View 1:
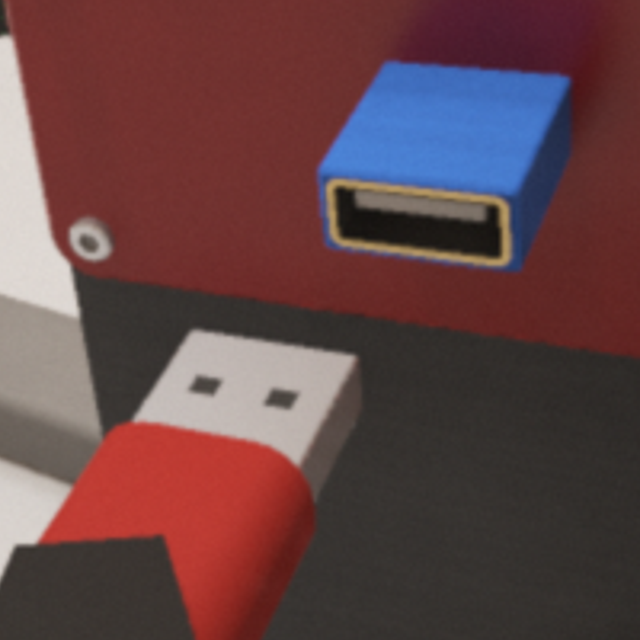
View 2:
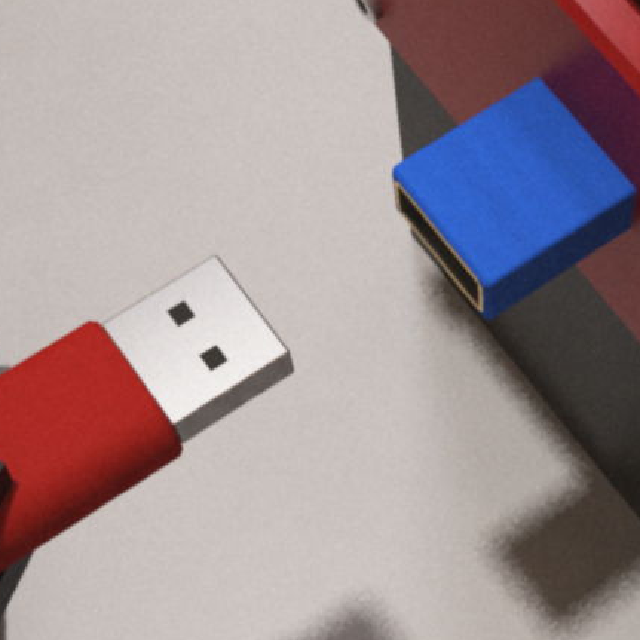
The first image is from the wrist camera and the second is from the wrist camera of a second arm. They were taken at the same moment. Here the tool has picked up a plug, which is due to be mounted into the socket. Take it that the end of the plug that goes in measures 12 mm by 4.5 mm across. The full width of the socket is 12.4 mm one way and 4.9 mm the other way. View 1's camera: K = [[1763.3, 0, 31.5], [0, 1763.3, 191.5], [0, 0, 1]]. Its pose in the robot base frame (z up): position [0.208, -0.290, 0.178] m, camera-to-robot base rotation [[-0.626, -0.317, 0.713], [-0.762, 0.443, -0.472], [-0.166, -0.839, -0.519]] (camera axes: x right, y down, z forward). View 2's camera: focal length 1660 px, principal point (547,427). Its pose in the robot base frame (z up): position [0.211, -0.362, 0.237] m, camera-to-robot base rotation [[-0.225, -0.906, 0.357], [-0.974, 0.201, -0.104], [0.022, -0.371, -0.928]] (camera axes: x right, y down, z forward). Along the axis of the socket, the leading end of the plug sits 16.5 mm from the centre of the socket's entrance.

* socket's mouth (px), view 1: (416,222)
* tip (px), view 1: (276,367)
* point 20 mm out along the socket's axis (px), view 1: (327,390)
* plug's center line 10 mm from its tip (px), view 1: (222,460)
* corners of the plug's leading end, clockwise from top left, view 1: (191,327), (359,354), (364,407), (198,379)
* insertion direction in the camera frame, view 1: [0.45, -0.53, 0.72]
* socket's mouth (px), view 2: (438,246)
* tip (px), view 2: (255,312)
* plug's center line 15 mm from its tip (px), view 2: (110,403)
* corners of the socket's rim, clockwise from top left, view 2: (397,183), (478,283), (479,308), (401,210)
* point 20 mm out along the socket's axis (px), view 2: (250,366)
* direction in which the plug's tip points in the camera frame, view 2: [0.80, -0.55, 0.25]
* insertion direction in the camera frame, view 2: [0.80, -0.55, 0.24]
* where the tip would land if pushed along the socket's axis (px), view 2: (408,216)
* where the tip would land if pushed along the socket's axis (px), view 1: (353,233)
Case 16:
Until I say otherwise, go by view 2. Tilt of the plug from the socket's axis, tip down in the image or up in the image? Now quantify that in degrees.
0 deg
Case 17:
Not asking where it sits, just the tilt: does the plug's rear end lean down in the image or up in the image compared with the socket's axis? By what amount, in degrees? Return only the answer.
0 deg
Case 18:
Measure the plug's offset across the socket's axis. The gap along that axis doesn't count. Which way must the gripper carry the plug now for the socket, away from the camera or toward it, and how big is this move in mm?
Toward the camera, 3.7 mm.
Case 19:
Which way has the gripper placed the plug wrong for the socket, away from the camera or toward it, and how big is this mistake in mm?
Away from the camera, 3.7 mm.
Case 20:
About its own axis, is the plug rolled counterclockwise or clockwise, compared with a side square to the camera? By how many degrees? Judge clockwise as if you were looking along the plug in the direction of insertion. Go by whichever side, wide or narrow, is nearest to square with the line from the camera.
26 deg counterclockwise
